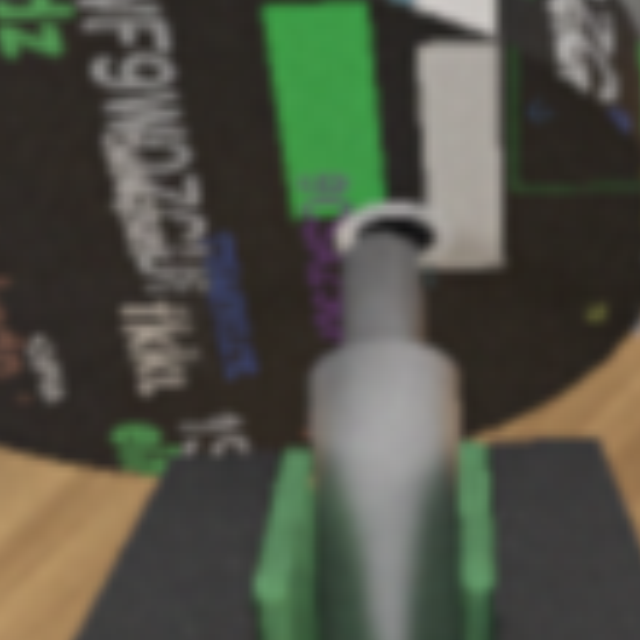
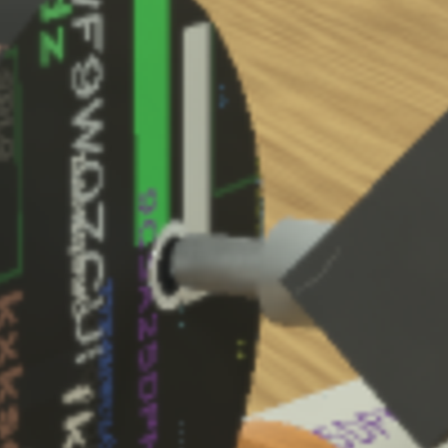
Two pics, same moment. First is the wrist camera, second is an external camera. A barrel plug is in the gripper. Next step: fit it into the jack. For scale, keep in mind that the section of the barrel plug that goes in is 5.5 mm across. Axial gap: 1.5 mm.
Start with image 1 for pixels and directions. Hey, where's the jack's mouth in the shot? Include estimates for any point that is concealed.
(395, 237)
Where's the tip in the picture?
(380, 247)
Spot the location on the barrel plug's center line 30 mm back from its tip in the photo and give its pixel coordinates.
(391, 622)
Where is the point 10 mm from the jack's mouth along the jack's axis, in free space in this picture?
(399, 354)
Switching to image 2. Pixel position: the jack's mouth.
(171, 265)
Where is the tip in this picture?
(179, 260)
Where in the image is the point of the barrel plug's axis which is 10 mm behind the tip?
(272, 270)
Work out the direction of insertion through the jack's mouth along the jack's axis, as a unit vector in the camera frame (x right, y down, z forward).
[-0.86, -0.16, 0.48]
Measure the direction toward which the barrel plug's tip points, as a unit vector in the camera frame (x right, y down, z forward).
[-0.86, -0.16, 0.48]
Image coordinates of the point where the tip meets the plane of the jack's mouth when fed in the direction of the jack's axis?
(166, 258)
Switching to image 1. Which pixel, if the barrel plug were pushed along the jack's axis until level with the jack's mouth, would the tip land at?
(380, 230)
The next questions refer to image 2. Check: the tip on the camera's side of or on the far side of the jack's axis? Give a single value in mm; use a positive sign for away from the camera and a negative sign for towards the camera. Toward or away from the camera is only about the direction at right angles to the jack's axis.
-1.3
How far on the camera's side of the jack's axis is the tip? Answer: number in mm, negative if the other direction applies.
1.3
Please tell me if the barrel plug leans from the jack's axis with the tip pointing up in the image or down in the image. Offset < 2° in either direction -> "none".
none
